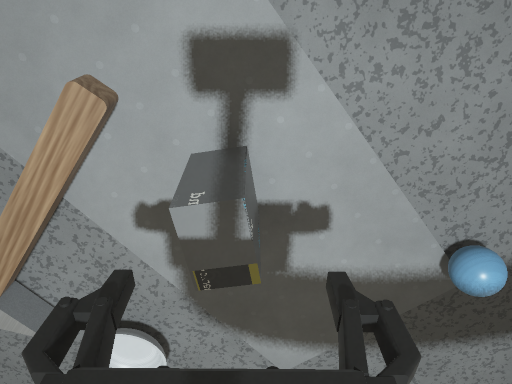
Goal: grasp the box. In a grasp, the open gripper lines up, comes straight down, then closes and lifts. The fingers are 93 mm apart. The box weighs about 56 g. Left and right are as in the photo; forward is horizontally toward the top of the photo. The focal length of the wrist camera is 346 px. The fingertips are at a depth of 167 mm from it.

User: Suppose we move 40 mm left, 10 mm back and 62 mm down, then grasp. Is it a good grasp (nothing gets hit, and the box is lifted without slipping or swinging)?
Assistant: No.
